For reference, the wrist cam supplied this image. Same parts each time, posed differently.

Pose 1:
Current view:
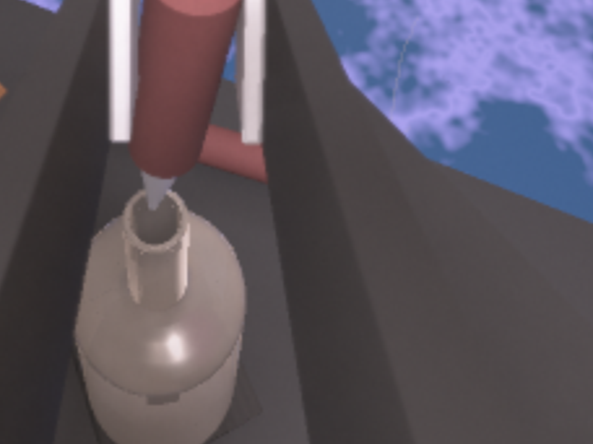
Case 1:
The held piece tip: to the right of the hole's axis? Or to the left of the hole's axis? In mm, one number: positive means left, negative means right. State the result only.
+0.4
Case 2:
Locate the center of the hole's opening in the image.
(155,218)
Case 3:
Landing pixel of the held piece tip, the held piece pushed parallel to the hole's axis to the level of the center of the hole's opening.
(153,225)
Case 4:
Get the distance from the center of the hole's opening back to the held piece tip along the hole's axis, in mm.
8.8

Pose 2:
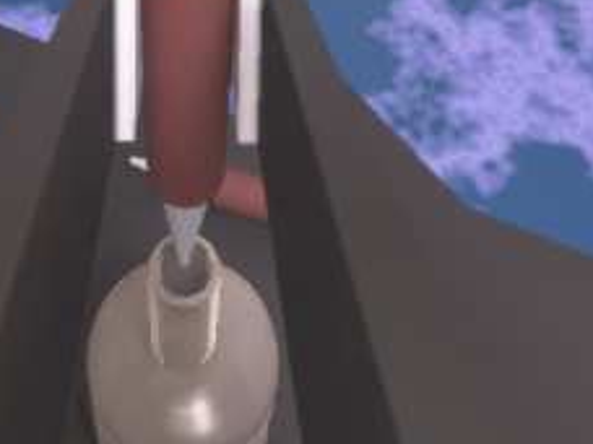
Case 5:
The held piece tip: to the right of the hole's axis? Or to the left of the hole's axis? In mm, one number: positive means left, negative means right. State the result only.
0.0
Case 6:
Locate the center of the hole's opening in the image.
(184,266)
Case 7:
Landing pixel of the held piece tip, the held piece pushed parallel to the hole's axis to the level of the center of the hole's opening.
(184,266)
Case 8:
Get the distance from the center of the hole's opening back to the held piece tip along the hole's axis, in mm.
2.4

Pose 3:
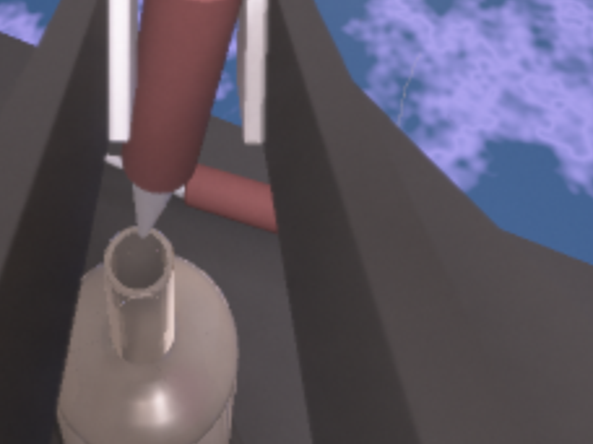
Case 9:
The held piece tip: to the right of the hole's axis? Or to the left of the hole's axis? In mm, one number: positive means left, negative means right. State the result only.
-1.1
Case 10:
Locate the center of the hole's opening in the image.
(139,259)
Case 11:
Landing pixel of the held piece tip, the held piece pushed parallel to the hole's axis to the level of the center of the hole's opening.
(143,240)
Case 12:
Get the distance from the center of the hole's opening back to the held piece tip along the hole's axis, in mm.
3.1

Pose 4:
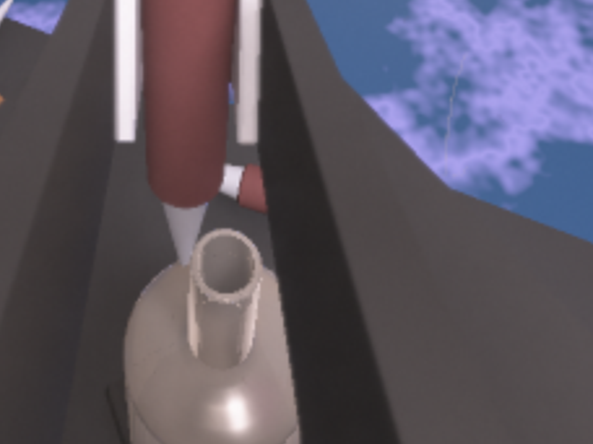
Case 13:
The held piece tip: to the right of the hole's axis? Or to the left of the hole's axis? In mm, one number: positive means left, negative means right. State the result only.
+7.7
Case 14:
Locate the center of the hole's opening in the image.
(226,263)
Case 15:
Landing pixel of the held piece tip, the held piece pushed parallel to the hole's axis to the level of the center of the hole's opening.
(184,263)
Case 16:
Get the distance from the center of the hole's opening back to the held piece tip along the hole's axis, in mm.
1.3

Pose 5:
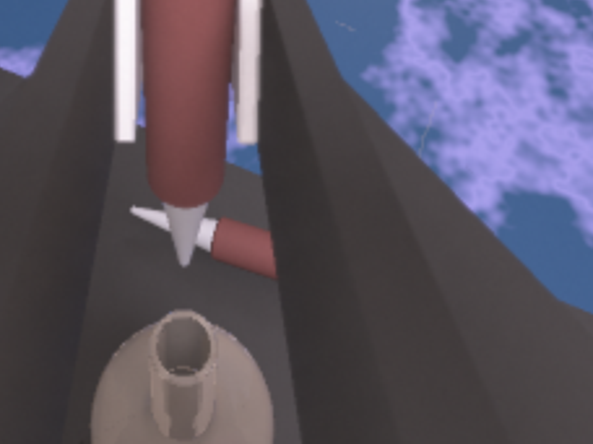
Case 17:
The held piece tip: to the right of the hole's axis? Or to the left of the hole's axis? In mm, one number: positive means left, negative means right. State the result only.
+0.1
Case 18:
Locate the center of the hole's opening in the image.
(183,345)
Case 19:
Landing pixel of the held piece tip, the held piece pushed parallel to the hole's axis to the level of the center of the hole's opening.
(183,314)
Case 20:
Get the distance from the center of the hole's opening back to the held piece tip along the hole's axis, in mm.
22.6

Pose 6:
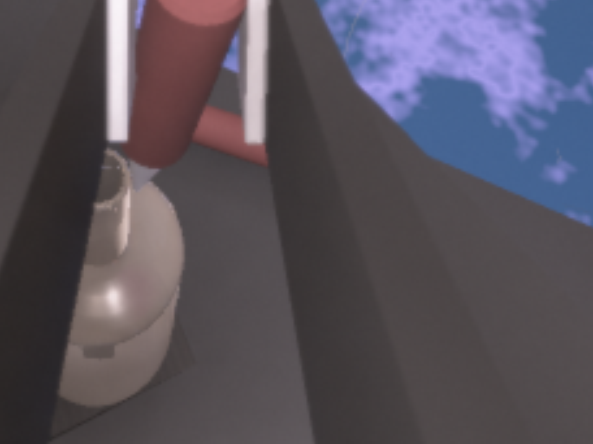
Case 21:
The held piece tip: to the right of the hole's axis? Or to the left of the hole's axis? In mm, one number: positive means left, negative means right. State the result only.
-7.8
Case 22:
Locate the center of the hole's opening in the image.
(98,177)
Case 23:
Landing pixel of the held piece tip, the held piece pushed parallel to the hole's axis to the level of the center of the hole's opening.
(136,204)
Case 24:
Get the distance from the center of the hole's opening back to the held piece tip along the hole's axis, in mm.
8.3

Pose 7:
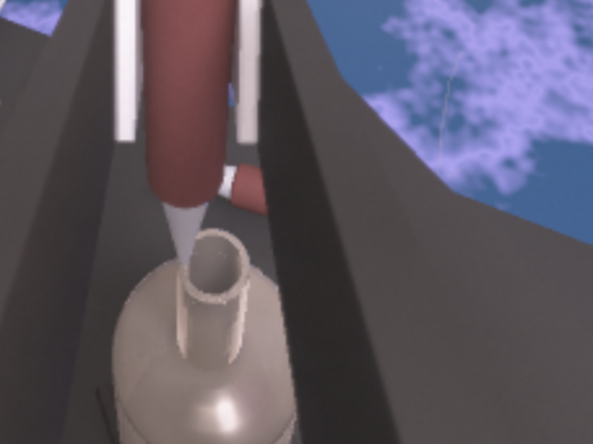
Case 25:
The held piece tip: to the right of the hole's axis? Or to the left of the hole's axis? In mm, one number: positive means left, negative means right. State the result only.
+5.4
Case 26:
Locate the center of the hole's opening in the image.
(213,263)
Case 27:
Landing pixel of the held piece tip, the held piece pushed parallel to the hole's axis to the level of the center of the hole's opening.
(184,260)
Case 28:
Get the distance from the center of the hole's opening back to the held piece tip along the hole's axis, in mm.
0.2

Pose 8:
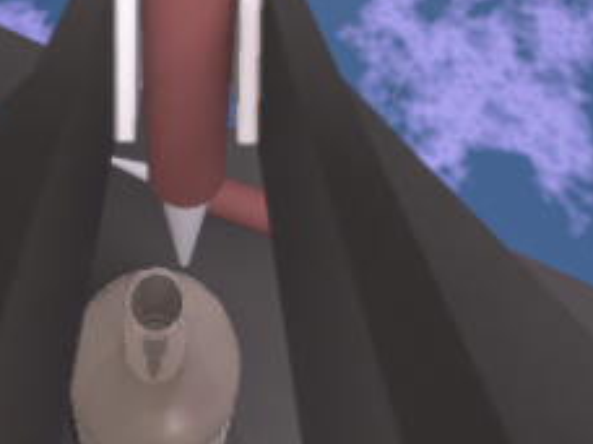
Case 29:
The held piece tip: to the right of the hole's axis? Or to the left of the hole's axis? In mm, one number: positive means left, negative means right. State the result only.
-4.9
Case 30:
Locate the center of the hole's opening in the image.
(156,301)
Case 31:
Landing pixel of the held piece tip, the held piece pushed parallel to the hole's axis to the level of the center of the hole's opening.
(179,309)
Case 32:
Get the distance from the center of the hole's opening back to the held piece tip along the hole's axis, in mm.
25.2
